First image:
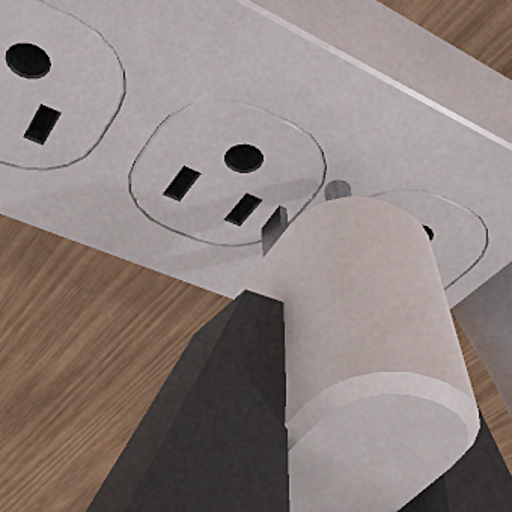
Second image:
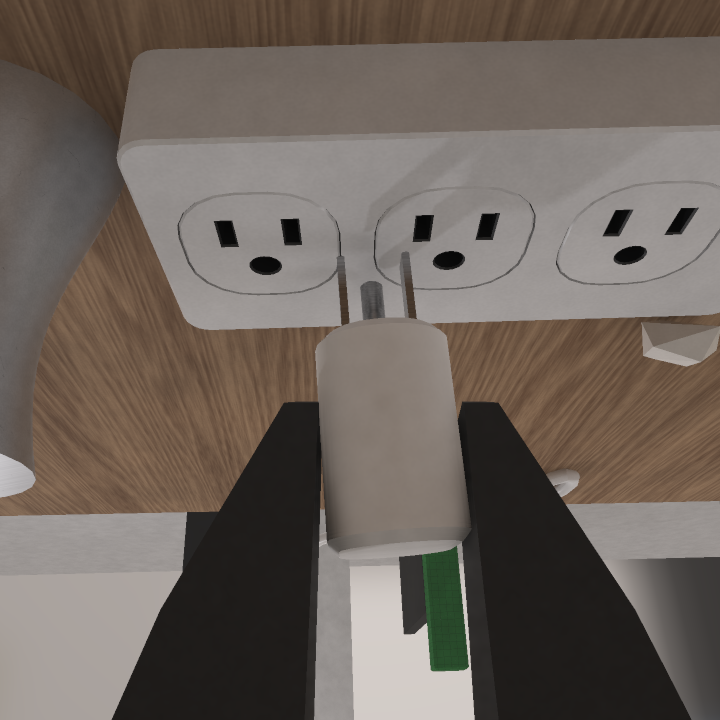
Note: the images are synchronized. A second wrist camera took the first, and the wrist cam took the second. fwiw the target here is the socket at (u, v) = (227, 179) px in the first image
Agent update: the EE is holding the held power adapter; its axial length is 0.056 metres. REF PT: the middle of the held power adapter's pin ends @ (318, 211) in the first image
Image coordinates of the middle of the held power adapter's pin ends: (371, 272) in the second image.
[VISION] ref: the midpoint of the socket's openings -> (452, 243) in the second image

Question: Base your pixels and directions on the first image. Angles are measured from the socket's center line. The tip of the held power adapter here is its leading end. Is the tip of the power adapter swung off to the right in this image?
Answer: No.
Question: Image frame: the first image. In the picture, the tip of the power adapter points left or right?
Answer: left
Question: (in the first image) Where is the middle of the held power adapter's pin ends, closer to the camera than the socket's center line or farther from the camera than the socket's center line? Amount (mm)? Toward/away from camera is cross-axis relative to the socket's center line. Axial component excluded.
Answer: 5 mm farther
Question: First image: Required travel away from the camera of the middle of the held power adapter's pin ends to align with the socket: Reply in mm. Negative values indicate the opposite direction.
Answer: -5
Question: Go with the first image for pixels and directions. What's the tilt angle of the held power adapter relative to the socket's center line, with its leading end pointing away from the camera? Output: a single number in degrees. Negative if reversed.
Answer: +8
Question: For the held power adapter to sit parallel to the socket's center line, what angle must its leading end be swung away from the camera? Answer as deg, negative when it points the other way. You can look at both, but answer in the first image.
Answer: -8
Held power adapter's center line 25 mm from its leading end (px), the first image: (332, 309)
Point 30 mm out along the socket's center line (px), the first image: (223, 314)
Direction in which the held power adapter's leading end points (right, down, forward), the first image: [-0.07, -0.67, 0.74]
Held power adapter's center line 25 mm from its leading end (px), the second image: (382, 387)
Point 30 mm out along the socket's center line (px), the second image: (467, 376)
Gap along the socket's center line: 3 mm
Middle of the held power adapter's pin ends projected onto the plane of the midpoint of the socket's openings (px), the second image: (371, 259)
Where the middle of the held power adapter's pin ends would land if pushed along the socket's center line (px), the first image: (317, 198)
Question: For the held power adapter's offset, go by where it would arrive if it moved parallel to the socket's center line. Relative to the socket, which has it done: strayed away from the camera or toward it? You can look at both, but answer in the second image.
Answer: away
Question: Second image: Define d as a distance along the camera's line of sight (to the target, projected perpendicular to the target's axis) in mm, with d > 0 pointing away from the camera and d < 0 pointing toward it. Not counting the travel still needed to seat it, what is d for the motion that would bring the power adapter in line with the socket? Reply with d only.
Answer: -3
